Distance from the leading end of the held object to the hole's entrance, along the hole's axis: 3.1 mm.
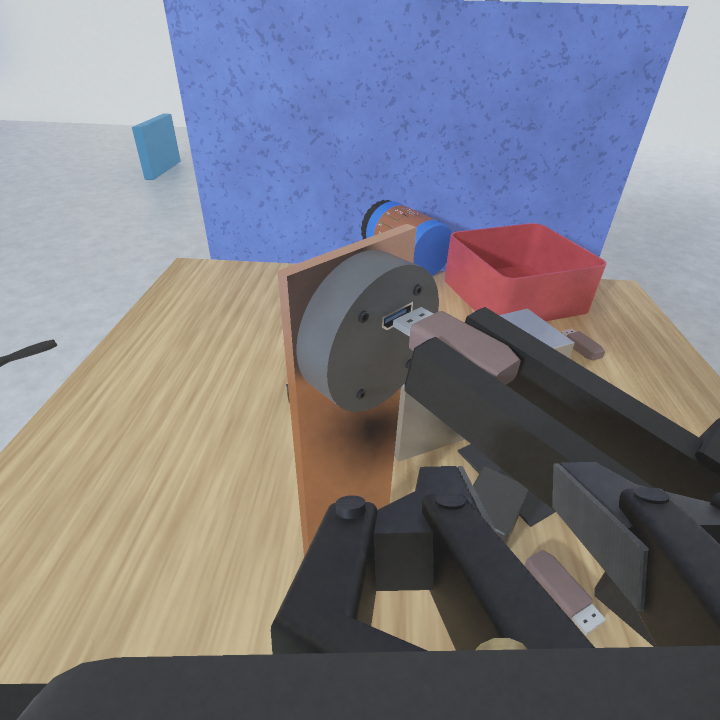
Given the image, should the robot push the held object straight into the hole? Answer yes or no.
No. Tilt the held object's tail end 2° up in the image and 2° away from the camera, pivoting on its tip. Move the held object 1 mm down in the image and 1 mm toward the camera. Then push it straight in.
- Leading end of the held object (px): (406, 318)
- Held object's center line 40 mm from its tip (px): (500, 372)
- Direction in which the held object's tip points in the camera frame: [-0.65, -0.47, 0.59]
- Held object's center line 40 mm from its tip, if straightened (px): (504, 369)
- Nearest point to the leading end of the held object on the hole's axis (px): (404, 320)
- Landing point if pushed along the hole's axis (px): (400, 314)
